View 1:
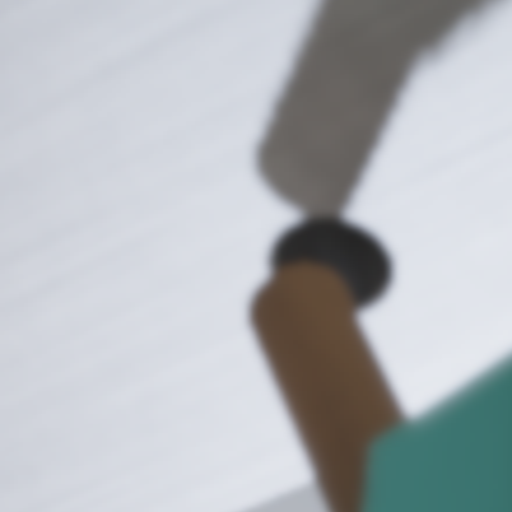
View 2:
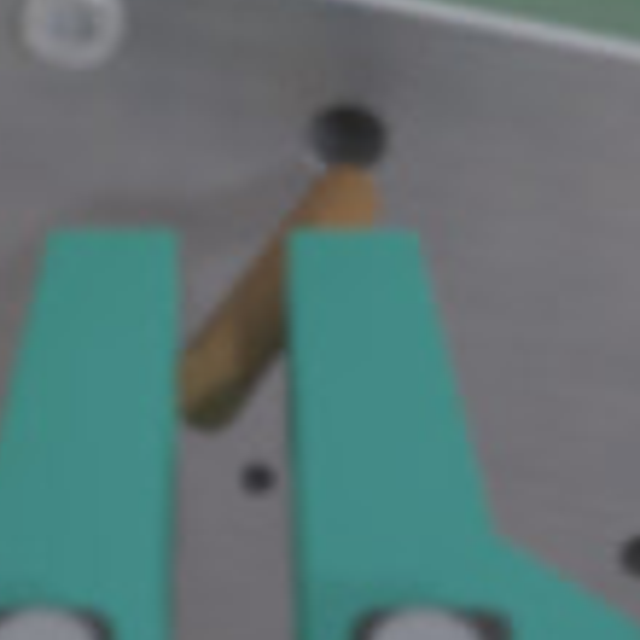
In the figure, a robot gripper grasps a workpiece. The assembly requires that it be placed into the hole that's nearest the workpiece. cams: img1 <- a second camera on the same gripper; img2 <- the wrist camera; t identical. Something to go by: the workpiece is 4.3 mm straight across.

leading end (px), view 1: [297, 308]
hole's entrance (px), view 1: [331, 267]
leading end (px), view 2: [346, 199]
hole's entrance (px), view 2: [346, 140]
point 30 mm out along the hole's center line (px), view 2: [355, 471]
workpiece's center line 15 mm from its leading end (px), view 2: [271, 300]
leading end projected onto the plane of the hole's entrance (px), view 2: [345, 161]
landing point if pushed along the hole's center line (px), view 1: [306, 245]
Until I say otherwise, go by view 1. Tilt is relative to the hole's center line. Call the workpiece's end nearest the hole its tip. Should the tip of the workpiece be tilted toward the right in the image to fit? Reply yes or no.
yes
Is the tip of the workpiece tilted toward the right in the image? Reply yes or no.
no
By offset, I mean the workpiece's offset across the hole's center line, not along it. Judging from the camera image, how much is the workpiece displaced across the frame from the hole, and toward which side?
1.1 mm toward the left
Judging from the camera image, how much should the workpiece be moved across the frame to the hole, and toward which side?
1.1 mm toward the right
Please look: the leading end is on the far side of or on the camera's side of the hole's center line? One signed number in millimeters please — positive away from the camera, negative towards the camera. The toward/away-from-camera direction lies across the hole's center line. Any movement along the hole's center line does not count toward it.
-0.9
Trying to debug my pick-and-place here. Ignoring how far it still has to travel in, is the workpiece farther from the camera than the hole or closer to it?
Closer
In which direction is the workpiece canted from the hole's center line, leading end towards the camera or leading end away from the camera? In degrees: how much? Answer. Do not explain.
8° away
